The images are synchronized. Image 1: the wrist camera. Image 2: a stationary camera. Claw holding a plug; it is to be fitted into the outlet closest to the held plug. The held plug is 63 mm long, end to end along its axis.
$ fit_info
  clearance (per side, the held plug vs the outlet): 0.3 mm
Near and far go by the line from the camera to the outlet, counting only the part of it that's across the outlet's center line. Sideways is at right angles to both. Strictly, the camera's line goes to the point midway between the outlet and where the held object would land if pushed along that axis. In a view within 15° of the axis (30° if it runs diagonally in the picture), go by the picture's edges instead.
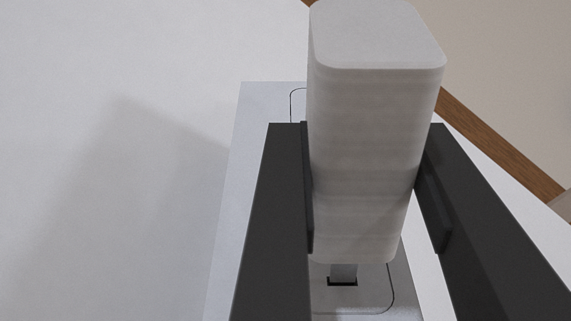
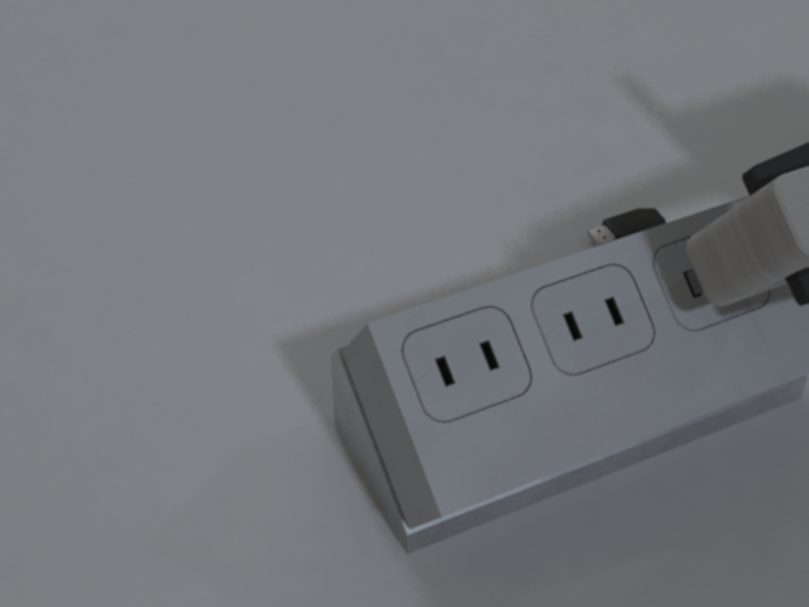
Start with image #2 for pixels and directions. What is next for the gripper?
It's lined up and straight, so guide it straight in.

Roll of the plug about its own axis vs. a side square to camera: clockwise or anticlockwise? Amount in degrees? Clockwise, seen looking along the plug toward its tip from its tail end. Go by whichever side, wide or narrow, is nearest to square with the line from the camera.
Clockwise, 10 deg
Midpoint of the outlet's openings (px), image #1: (339, 260)
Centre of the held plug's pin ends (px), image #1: (339, 260)
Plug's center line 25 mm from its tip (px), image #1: (348, 191)
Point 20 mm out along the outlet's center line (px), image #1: (346, 207)
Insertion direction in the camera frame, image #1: [0.00, 0.77, 0.64]
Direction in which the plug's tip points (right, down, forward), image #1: [0.00, 0.77, 0.64]
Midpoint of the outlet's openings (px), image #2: (712, 276)
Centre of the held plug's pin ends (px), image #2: (712, 276)
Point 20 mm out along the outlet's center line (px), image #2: (747, 256)
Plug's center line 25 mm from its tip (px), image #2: (756, 250)
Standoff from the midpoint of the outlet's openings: 0.0002 m
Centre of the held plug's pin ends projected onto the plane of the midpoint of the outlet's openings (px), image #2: (711, 276)
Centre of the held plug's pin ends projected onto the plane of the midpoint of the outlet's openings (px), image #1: (339, 260)
